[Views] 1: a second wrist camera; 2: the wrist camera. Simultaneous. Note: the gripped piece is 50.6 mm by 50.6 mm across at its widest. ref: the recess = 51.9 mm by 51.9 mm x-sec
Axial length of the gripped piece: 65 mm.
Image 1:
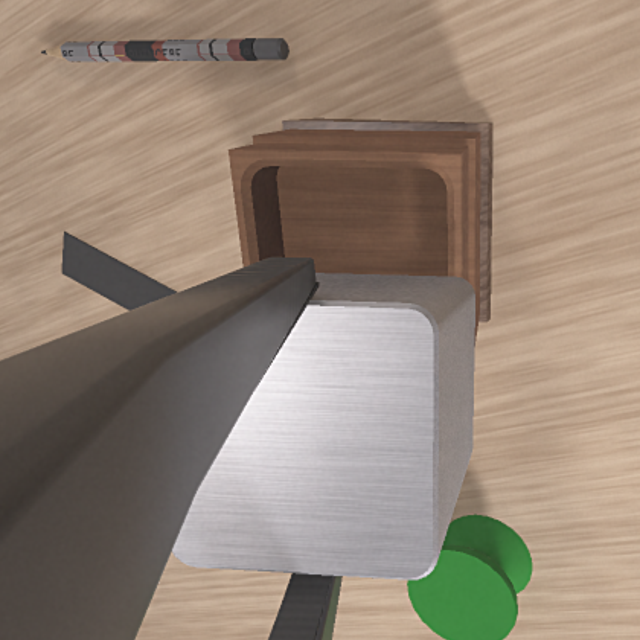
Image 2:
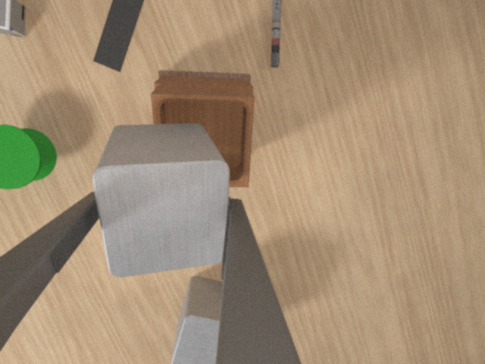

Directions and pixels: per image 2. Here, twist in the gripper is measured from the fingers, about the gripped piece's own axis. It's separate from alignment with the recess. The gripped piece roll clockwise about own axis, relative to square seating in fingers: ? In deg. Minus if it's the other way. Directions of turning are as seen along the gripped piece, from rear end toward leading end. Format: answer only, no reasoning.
-1

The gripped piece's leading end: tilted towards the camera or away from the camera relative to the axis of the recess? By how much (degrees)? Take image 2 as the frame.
5° away

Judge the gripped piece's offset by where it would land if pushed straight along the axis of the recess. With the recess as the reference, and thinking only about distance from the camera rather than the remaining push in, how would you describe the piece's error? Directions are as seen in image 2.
Further from the camera than the target

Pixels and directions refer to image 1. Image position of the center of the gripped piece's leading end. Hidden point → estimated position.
(380, 370)

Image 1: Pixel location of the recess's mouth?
(352, 267)

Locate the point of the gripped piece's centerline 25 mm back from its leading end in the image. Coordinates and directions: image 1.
(355, 391)

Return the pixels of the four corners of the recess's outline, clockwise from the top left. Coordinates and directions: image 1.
(245, 166), (446, 169), (448, 359), (268, 355)

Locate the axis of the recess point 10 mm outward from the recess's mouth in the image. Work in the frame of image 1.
(343, 276)

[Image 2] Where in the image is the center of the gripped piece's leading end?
(162, 166)

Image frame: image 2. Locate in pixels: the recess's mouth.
(204, 144)

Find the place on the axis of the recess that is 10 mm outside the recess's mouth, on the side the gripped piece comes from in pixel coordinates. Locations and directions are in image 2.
(203, 150)

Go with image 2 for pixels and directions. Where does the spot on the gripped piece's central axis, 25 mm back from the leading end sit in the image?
(164, 183)

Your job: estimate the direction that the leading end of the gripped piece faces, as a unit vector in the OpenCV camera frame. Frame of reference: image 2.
[-0.27, -0.41, 0.87]

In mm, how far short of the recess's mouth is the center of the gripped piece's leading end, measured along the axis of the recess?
13.8 mm

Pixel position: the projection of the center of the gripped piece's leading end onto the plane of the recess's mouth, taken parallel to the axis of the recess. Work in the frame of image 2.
(165, 157)

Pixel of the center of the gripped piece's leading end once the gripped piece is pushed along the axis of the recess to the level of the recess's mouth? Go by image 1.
(388, 352)

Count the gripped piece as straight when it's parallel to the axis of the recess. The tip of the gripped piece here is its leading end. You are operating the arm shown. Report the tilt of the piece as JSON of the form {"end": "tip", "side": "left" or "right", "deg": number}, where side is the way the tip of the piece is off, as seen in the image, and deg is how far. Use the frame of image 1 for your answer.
{"end": "tip", "side": "right", "deg": 3}

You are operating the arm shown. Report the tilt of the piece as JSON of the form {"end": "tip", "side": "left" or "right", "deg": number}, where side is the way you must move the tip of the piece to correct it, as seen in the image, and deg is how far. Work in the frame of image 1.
{"end": "tip", "side": "left", "deg": 3}
